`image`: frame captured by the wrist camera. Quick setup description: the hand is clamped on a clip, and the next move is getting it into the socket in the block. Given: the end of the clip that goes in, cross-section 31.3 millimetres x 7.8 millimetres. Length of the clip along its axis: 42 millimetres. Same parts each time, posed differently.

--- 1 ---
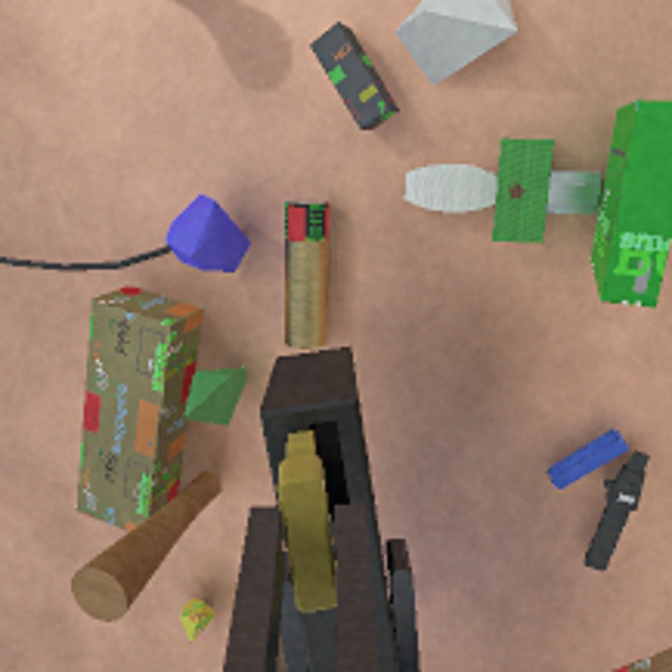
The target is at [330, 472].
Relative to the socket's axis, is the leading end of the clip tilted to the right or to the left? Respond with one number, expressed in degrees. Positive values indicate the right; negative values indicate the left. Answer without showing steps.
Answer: -2
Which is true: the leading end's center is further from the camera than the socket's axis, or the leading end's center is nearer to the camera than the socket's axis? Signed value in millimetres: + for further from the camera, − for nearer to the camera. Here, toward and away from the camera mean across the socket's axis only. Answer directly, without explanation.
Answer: 1.5
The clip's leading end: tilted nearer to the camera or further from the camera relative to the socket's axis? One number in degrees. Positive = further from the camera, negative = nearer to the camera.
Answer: 1
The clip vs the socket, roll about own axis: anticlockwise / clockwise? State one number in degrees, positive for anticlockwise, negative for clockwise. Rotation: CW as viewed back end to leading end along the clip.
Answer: -2

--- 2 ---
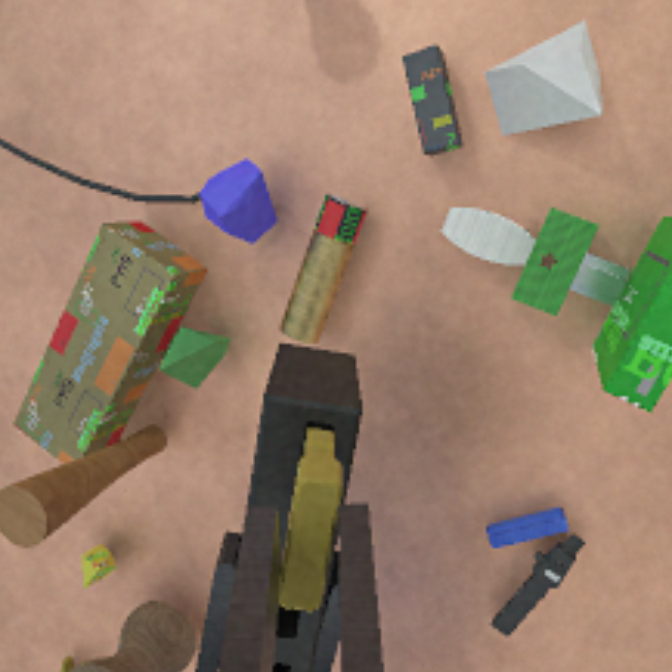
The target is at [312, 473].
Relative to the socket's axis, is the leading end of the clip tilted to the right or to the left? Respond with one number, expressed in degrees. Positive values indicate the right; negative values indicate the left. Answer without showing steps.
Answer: 0
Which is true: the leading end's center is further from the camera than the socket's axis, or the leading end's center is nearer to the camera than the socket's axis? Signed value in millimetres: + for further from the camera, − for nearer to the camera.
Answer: 0.0
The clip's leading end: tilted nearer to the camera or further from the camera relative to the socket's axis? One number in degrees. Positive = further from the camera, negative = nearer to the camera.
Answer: 0
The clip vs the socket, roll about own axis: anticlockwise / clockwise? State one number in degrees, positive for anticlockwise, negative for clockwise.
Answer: 0

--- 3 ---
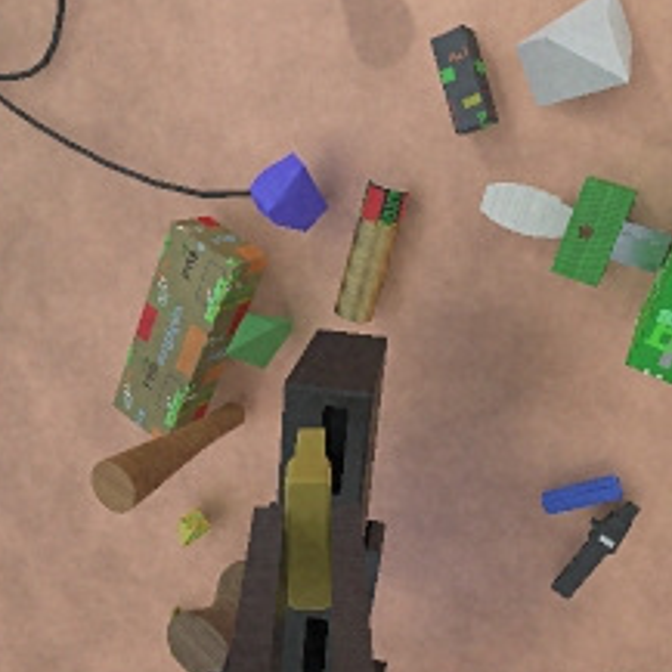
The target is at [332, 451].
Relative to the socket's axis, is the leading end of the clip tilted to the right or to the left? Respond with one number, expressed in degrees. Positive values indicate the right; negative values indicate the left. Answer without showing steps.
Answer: -7
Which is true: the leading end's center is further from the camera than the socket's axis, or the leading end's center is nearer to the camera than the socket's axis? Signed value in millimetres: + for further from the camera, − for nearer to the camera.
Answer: -2.7
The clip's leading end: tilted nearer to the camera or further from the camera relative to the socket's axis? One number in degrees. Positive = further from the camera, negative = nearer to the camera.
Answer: 6
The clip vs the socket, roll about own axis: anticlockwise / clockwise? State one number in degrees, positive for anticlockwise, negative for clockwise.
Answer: 6

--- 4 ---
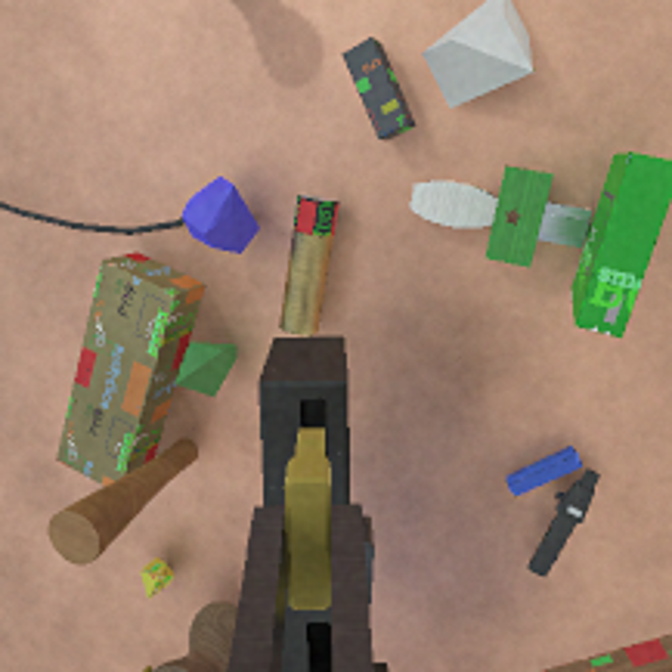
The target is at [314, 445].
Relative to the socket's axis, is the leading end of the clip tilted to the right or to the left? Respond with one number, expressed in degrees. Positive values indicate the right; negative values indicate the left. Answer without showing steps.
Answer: 0
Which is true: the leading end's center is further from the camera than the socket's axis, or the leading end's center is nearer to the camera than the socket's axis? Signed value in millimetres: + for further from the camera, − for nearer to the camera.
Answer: 0.0
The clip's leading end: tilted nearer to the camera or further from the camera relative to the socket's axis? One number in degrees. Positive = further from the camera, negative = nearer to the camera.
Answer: 0
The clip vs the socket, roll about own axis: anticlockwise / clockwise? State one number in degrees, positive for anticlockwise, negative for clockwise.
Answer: 0

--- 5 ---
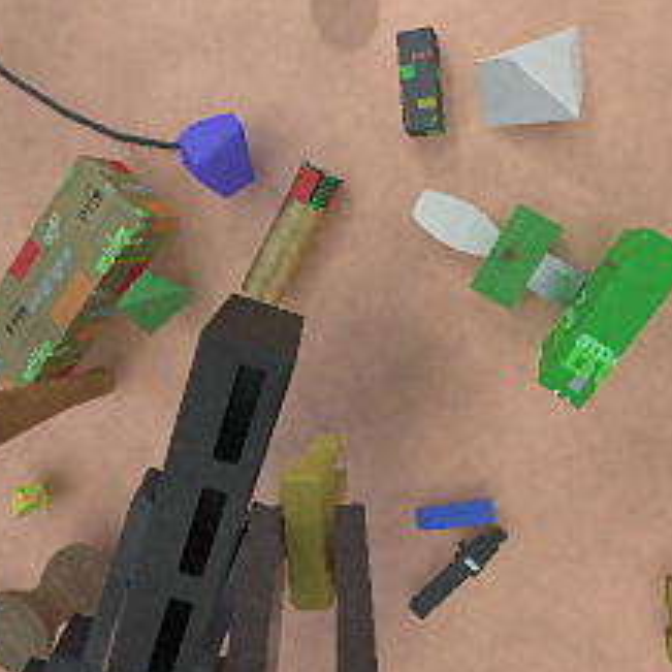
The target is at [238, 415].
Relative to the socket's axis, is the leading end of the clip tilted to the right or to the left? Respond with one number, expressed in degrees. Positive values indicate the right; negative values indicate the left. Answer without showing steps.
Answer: 10
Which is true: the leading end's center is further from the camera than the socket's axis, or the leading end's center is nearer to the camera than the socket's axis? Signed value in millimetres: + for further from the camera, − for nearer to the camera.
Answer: 11.2
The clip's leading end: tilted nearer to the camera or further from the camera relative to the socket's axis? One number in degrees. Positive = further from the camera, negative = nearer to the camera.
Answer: 1
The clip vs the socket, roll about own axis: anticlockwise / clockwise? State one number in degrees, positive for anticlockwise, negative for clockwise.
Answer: 23

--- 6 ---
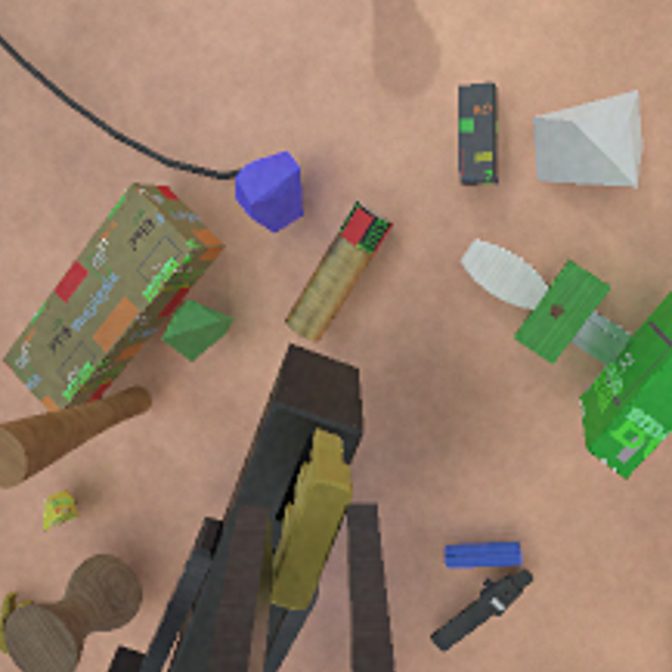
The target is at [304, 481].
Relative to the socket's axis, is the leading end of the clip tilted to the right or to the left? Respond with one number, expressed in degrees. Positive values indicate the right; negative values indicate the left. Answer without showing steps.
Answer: -1
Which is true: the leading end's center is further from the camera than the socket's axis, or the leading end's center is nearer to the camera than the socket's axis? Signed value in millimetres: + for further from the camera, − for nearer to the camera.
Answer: -6.2
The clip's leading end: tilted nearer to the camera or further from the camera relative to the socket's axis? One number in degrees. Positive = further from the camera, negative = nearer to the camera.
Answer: 3
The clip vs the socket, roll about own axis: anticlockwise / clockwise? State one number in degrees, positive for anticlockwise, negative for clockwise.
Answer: 1

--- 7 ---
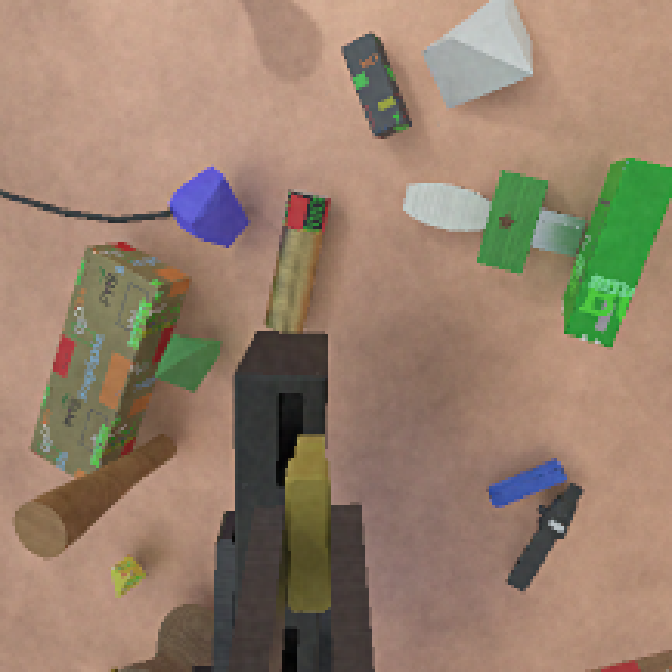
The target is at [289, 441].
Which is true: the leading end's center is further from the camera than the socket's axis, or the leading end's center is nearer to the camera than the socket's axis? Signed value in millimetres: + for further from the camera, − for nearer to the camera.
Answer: 5.3
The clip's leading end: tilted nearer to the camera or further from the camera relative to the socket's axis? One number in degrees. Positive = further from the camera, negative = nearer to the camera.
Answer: 2
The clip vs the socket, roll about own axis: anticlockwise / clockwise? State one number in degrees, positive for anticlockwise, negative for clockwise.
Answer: 3

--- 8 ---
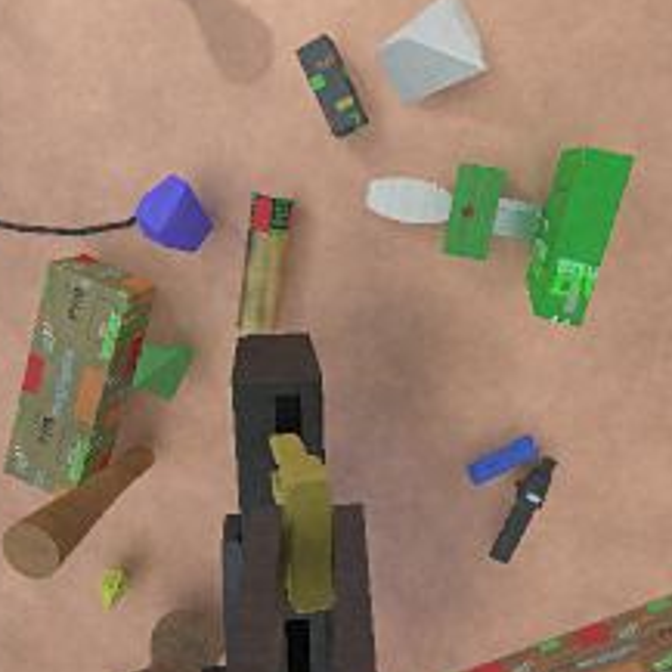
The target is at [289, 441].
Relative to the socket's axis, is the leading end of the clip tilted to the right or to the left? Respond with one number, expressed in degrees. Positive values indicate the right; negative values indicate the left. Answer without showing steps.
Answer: -7
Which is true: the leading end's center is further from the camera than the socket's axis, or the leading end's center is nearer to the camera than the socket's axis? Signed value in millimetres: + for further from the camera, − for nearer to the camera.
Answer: 2.9
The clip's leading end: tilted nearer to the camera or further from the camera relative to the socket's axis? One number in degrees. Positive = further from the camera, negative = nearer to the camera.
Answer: 1
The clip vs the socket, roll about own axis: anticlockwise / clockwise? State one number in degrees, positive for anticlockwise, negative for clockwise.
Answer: 0
